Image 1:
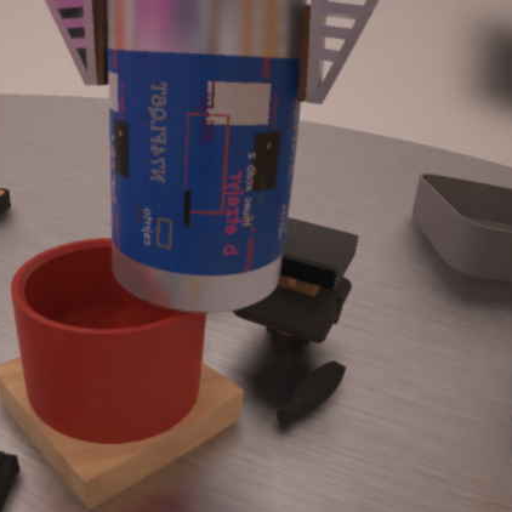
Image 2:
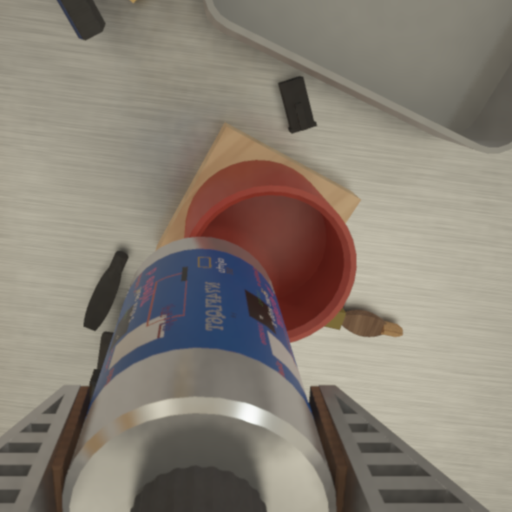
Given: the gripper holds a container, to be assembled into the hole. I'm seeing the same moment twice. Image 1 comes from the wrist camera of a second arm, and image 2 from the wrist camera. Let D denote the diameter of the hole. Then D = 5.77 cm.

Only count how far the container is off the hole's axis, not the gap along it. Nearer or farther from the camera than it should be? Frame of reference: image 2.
farther

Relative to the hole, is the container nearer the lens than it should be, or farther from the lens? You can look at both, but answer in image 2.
Farther

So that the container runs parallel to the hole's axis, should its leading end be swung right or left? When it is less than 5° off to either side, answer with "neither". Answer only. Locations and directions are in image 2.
neither
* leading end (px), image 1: (195, 271)
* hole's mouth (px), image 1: (109, 277)
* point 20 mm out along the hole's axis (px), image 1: (108, 221)
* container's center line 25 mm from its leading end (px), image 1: (200, 201)
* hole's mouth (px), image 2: (269, 270)
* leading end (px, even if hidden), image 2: (201, 303)
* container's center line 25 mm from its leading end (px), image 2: (200, 340)
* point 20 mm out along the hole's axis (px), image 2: (277, 295)
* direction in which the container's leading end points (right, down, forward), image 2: [0.01, -0.27, 0.96]
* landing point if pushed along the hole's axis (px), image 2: (201, 301)
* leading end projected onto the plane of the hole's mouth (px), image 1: (195, 275)
